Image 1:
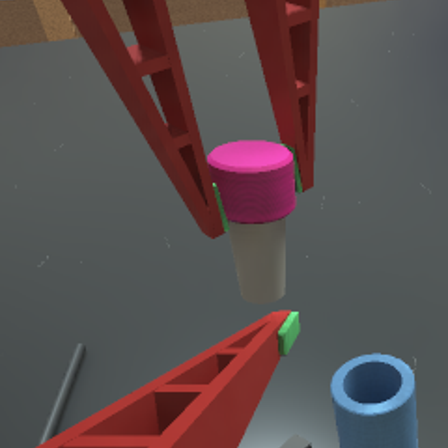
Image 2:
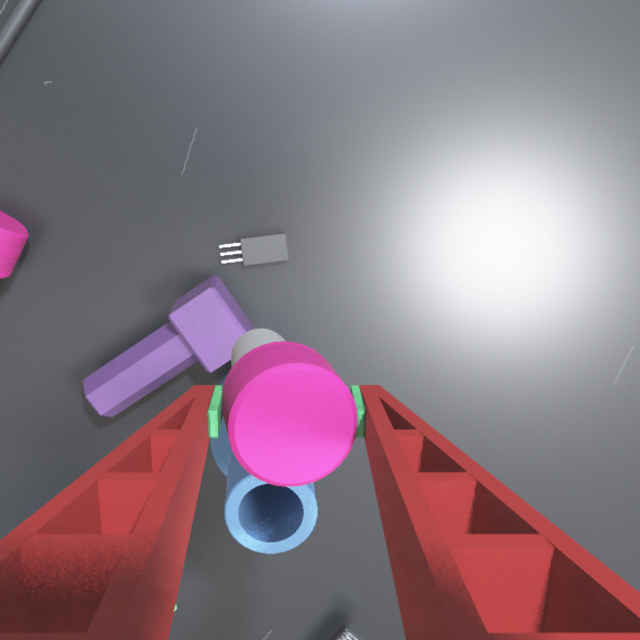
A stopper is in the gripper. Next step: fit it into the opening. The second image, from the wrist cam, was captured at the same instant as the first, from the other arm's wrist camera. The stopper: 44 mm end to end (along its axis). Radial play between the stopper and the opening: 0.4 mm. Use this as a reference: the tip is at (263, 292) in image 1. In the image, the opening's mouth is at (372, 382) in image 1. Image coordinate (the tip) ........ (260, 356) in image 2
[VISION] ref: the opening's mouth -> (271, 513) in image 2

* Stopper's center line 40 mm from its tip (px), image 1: (251, 165)
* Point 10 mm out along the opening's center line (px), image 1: (369, 355)
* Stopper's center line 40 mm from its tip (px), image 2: (291, 420)
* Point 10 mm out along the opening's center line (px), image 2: (271, 533)
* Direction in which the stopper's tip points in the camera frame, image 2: [-0.17, -0.29, 0.94]
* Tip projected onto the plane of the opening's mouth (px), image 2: (260, 344)
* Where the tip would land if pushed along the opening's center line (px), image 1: (269, 319)
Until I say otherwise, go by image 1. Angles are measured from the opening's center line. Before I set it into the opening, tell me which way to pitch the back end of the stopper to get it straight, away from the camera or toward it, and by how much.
Toward the camera by 4°
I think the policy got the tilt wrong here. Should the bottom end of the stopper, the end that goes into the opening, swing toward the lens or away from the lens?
away
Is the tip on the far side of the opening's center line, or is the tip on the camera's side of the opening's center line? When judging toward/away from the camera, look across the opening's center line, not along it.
Far side
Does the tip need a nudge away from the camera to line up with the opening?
No
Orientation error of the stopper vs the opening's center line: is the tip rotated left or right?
Left
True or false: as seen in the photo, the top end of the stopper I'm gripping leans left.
False
